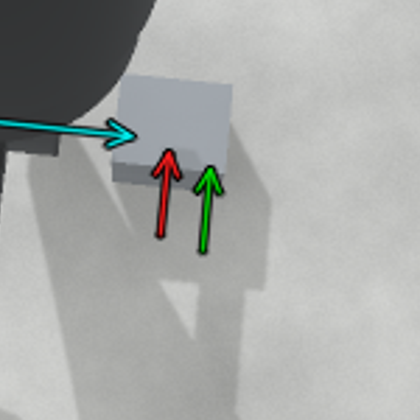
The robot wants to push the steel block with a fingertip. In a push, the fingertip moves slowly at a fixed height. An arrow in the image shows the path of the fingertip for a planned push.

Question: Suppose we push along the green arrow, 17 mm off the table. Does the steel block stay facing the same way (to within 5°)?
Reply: No.
